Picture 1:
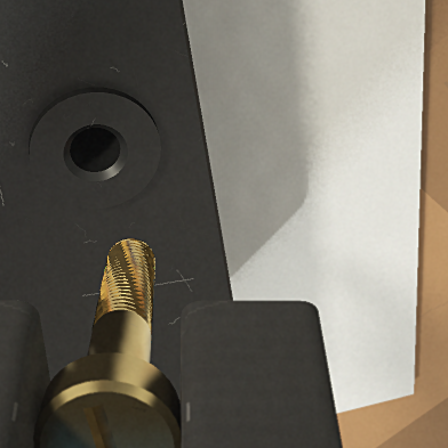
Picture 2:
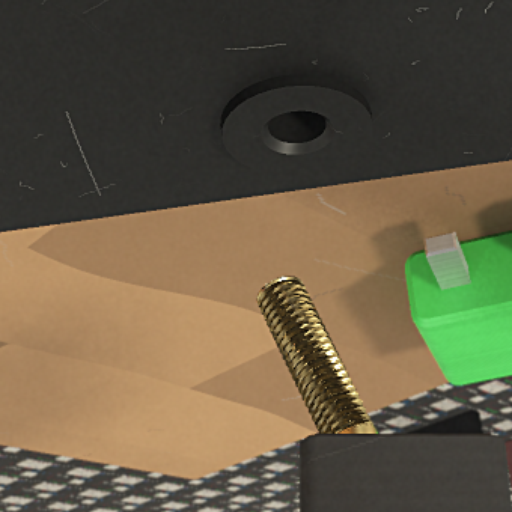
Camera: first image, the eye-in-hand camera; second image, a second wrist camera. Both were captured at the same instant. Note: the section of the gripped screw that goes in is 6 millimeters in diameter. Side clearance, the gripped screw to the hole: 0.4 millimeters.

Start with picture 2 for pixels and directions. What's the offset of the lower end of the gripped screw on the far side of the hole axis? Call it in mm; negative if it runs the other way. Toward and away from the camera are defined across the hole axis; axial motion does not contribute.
1.9
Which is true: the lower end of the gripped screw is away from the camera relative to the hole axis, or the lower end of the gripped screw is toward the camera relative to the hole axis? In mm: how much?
away, 1.9 mm
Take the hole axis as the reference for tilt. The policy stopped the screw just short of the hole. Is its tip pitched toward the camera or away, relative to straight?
Its tip is pitched away from the camera.
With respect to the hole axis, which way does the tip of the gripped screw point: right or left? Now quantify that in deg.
left, 17°
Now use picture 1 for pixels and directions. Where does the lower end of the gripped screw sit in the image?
[131, 260]
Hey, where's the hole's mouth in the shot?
[95, 153]
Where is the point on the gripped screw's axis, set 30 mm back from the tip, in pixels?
[115, 383]
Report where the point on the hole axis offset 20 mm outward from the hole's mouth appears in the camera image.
[112, 237]
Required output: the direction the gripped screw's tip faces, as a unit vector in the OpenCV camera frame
[0.00, -0.40, 0.92]
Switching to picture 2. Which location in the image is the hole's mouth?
[298, 133]
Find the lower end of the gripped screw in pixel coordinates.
[279, 291]
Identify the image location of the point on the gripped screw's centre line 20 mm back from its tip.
[348, 433]
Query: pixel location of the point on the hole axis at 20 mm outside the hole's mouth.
[317, 287]
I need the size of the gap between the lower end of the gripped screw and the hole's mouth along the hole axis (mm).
19.2 mm
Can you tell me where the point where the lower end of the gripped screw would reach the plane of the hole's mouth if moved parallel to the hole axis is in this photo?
[262, 145]
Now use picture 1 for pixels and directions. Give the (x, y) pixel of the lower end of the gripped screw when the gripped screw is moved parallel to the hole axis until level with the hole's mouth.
[113, 178]
